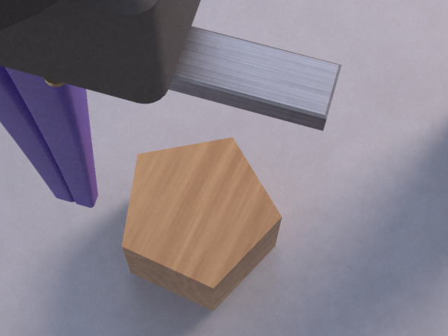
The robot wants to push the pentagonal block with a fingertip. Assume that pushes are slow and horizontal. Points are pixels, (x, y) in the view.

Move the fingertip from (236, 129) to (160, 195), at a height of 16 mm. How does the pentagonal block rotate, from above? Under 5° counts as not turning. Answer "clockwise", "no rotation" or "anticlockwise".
anticlockwise
